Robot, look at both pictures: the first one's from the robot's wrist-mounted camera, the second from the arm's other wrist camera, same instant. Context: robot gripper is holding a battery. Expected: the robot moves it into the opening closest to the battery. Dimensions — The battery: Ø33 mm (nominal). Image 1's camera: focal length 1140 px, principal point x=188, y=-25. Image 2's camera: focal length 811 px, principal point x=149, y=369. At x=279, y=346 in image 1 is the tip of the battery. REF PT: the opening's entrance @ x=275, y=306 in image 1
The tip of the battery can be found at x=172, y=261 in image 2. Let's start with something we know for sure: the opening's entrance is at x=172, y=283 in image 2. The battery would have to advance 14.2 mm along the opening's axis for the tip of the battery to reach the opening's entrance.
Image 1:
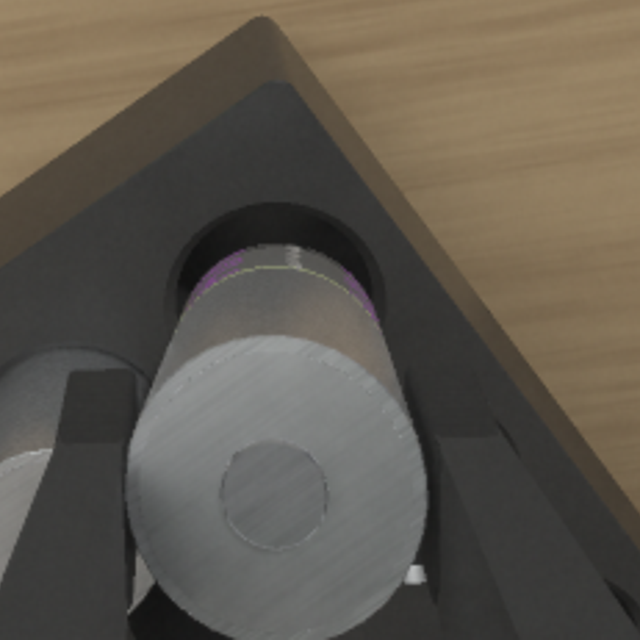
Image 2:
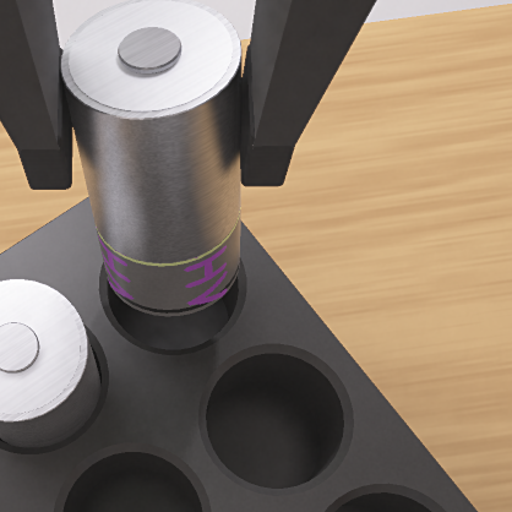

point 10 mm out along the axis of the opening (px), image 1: x=279, y=336
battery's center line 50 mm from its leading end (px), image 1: x=275, y=455
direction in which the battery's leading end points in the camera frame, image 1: [0.09, 0.07, 0.99]
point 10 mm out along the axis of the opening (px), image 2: x=173, y=269
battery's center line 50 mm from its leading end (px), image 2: x=155, y=100
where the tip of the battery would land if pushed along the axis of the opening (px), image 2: x=171, y=282
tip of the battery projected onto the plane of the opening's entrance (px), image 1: x=273, y=304

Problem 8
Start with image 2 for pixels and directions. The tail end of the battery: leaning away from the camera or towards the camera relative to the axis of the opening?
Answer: away

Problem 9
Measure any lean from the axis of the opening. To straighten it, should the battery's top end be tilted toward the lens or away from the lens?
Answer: Toward the lens, 15 degrees.

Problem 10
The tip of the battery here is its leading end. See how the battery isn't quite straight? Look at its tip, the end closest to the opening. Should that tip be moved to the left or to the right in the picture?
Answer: Left

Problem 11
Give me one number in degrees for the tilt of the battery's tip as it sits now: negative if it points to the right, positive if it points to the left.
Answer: -5°

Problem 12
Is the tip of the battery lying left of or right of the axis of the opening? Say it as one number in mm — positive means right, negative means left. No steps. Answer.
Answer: 0

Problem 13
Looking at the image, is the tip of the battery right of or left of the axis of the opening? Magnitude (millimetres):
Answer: 0 mm

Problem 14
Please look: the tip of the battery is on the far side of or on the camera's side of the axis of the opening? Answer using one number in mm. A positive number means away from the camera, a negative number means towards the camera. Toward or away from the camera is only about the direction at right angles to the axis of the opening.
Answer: 0
